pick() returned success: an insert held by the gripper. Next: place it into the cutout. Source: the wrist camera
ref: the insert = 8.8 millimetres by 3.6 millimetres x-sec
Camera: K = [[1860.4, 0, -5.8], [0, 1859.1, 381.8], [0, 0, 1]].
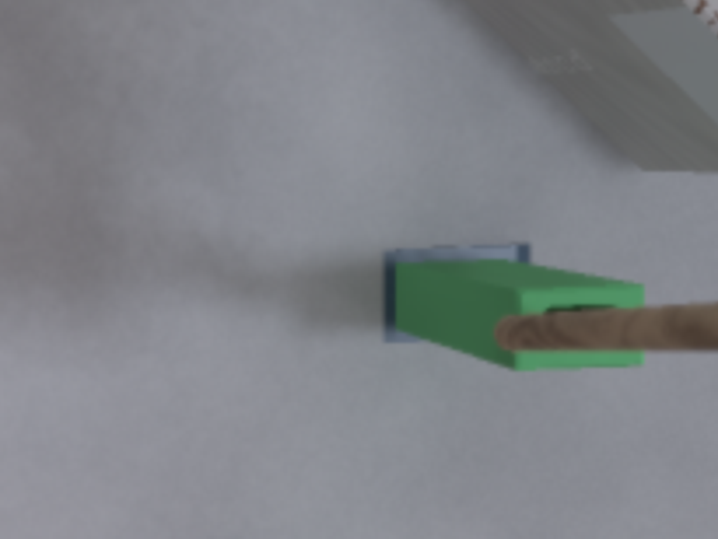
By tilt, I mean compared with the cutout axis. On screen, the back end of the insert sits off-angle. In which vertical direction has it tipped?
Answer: Up
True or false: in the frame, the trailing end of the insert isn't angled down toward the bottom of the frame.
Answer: True
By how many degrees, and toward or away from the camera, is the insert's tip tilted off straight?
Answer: 6 degrees, away from the camera.
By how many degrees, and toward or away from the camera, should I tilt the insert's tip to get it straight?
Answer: 6 degrees, toward the camera.
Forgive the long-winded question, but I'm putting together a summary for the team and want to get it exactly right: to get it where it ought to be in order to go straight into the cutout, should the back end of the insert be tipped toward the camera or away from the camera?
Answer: Away
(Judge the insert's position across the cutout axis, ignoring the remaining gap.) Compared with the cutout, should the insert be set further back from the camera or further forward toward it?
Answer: Further back
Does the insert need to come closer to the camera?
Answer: No.
